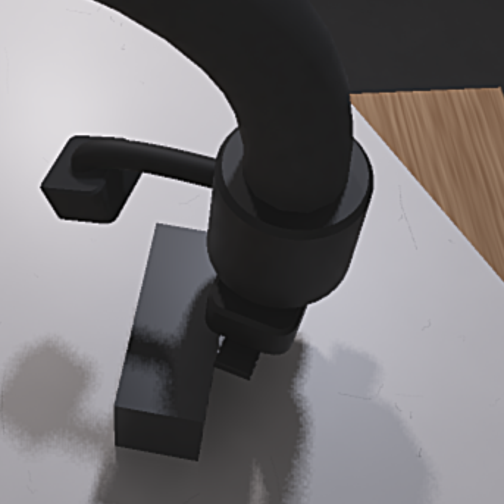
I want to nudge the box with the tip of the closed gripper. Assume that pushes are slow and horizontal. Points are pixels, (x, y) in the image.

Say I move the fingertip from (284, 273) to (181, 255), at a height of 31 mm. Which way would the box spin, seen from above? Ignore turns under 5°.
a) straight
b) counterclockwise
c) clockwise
b

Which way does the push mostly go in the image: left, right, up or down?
left
